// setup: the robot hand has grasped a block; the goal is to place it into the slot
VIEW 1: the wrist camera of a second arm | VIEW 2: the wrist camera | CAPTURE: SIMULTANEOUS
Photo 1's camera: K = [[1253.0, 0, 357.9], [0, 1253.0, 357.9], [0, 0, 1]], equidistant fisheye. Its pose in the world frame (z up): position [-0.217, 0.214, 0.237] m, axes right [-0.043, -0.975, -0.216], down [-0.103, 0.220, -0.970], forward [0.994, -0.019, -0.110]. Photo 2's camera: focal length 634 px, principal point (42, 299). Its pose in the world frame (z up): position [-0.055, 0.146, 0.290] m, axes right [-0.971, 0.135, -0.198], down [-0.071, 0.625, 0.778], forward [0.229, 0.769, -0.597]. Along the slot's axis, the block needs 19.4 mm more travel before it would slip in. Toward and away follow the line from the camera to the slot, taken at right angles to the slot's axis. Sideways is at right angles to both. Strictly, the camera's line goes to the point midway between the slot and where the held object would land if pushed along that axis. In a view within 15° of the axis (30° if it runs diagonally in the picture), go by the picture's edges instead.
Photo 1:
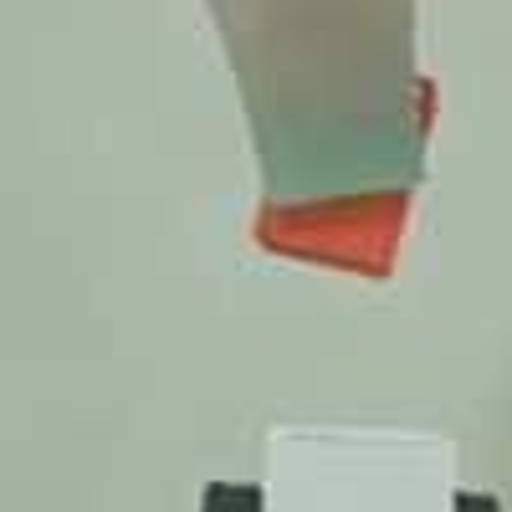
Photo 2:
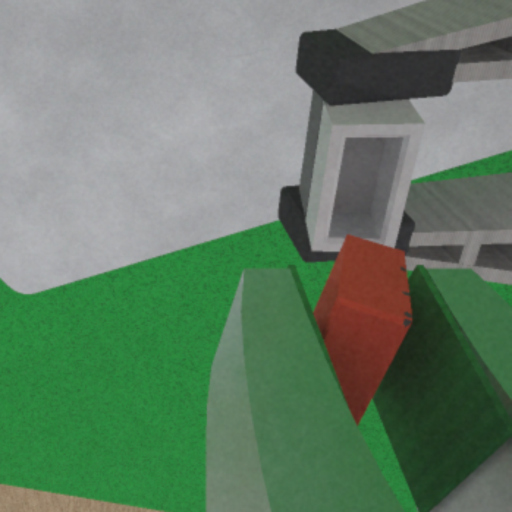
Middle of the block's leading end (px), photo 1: (320, 259)
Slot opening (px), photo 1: (358, 437)
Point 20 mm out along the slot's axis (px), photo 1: (369, 258)
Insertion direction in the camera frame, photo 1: [-0.06, 0.99, 0.10]
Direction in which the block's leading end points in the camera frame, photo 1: [-0.27, 0.95, -0.12]
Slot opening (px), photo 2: (364, 192)
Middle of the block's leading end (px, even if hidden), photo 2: (350, 296)
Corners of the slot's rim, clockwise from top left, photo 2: (346, 139), (404, 138), (380, 241), (328, 239)
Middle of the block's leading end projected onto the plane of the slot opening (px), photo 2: (330, 223)
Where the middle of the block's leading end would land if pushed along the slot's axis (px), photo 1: (310, 429)
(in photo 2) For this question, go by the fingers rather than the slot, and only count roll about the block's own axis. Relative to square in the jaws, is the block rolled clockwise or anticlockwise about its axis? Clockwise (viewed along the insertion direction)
Clockwise
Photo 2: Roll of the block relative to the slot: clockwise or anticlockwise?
Clockwise
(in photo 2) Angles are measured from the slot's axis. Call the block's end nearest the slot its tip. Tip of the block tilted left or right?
Right
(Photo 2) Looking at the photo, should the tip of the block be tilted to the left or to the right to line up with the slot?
To the left.
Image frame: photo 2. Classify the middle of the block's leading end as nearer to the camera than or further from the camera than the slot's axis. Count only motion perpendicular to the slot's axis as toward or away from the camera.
Further
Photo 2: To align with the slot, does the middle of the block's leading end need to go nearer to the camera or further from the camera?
Nearer
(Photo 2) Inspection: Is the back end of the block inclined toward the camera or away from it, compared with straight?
The back end is inclined 17° toward the camera.
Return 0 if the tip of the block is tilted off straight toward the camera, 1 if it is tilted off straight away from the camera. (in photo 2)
1
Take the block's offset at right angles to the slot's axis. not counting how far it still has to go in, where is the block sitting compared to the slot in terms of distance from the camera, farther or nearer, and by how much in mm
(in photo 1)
farther, 3.4 mm
